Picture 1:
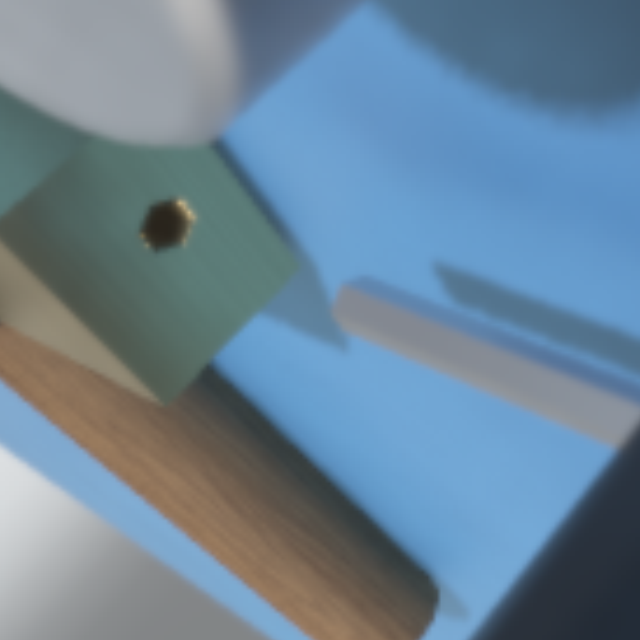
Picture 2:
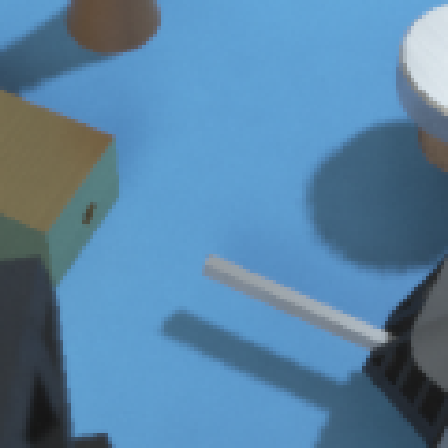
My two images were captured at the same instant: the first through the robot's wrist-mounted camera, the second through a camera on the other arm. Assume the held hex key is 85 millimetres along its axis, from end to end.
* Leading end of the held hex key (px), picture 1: (352, 301)
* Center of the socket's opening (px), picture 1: (167, 225)
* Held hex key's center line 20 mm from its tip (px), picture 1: (514, 369)
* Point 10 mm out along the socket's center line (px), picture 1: (229, 251)
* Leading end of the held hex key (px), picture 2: (206, 264)
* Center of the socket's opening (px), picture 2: (89, 213)
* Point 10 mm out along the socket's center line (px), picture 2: (130, 231)
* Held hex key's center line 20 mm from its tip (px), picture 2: (293, 303)
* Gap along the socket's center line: 27.9 mm
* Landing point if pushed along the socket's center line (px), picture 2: (89, 213)
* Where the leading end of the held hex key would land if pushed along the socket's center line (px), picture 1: (167, 225)

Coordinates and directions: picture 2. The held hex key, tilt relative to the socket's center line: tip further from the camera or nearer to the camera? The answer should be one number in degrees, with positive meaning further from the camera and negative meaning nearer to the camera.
0.3

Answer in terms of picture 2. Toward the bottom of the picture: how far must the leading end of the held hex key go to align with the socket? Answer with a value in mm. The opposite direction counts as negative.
0.0

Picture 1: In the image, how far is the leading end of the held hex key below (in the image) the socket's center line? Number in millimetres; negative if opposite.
0.0
